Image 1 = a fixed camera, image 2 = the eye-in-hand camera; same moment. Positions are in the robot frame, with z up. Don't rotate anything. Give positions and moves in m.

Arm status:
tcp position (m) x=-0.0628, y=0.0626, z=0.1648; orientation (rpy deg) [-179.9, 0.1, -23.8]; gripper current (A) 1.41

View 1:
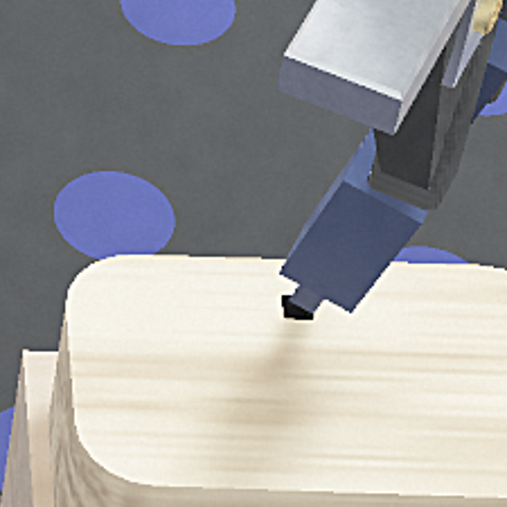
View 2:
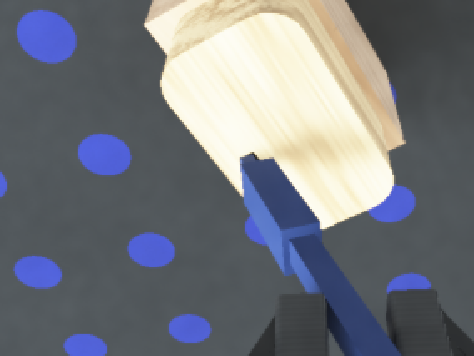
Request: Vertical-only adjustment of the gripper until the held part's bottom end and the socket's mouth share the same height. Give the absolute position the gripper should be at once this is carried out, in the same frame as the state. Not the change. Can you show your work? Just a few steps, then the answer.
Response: Now at x=-0.0628, y=0.0626, z=0.1648
Move by x=0.0000, y=0.0000, z=-0.0016
x: -0.0628 + 0.0000 = -0.0628
y: 0.0626 + 0.0000 = 0.0626
z: 0.1648 - 0.0016 = 0.1632
Final answer: x=-0.0628, y=0.0626, z=0.1632
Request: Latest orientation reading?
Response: [-179.9, 0.1, -23.8]
